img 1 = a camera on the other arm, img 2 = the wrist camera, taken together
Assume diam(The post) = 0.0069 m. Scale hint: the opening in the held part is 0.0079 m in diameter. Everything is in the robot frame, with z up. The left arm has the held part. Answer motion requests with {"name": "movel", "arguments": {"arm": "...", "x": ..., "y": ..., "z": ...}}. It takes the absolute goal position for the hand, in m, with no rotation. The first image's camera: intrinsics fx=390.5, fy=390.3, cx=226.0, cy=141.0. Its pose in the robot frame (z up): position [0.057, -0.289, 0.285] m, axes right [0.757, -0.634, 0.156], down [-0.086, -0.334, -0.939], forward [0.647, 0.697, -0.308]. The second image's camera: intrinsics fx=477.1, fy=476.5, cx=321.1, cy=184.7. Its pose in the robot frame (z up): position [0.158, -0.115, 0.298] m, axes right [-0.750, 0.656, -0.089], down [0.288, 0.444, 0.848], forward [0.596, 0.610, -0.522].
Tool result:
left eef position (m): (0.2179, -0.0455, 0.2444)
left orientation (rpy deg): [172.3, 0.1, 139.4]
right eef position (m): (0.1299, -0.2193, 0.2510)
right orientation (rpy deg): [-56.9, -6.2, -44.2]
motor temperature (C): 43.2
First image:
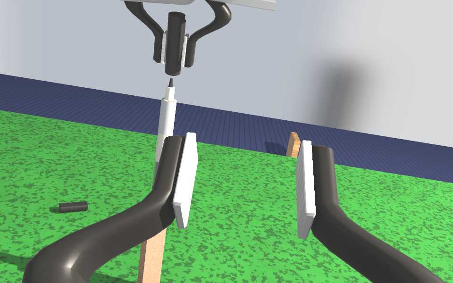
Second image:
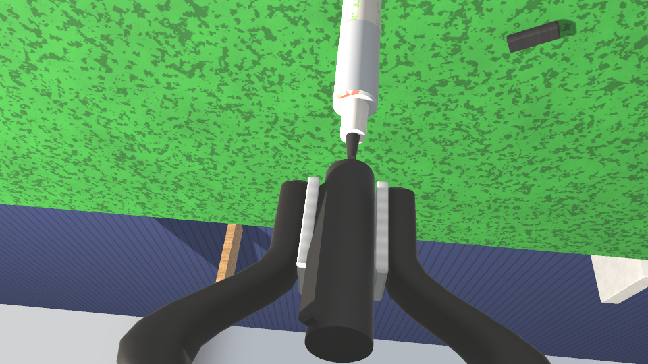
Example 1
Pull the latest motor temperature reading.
43.2 C
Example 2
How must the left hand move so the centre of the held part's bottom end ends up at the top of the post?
{"name": "movel", "arguments": {"arm": "left", "x": 0.2167, "y": -0.0469, "z": 0.2401}}
